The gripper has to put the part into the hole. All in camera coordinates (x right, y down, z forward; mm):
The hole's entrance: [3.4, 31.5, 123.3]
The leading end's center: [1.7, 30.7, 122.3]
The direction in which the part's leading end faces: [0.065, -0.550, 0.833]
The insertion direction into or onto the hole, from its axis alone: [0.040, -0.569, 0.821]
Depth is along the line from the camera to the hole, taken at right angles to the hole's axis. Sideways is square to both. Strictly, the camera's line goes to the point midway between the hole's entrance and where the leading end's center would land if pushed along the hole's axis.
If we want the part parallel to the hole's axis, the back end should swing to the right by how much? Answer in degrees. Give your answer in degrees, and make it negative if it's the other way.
+1

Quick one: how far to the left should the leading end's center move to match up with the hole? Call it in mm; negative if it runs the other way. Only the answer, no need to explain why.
-1.7

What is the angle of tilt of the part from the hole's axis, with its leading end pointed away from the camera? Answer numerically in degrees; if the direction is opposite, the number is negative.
+1

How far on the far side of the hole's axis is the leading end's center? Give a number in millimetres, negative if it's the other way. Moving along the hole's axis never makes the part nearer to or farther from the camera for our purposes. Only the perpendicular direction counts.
-1.2
